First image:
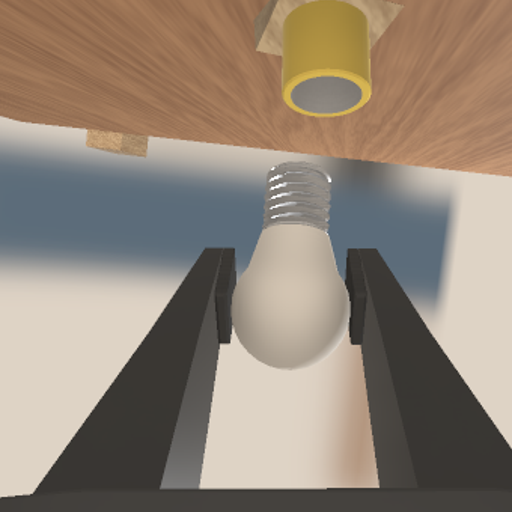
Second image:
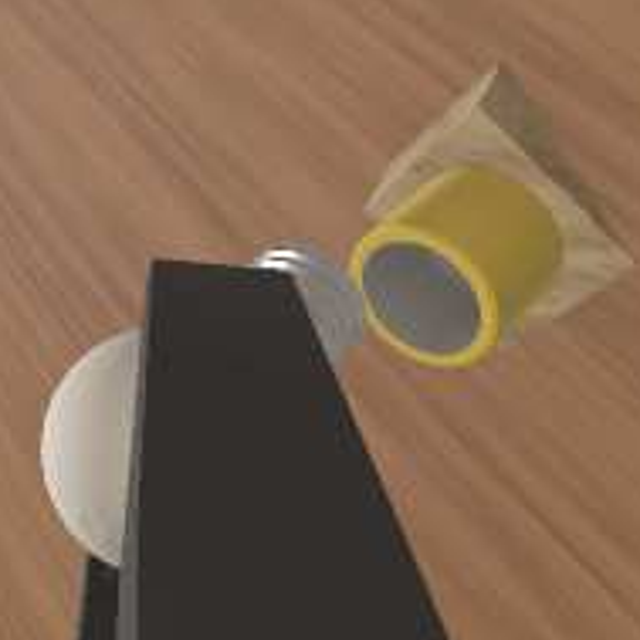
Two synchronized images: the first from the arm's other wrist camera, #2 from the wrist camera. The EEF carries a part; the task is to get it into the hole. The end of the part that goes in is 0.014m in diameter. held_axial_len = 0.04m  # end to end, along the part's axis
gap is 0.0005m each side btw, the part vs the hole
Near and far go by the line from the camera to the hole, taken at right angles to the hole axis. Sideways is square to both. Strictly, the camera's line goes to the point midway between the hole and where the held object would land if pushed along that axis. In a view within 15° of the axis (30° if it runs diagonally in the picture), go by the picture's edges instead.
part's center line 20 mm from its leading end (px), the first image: (293, 265)
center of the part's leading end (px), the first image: (298, 176)
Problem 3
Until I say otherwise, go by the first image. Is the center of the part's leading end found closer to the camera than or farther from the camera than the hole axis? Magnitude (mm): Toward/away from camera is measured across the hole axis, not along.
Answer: 6.4 mm farther
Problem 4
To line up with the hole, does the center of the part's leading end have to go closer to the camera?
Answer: yes
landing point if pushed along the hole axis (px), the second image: (385, 233)
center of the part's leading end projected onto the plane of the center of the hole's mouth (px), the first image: (299, 111)
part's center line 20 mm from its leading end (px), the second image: (213, 398)
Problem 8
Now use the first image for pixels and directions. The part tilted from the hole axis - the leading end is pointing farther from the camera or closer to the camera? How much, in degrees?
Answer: 6° farther
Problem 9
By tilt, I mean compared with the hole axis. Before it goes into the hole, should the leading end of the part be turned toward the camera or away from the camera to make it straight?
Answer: toward
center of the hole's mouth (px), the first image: (326, 96)
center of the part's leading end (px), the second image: (309, 296)
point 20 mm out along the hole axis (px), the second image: (321, 388)
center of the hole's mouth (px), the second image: (419, 298)
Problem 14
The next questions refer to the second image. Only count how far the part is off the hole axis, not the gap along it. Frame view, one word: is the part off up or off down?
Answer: up
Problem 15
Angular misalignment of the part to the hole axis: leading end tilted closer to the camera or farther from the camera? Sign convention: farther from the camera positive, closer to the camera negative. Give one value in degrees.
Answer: +5
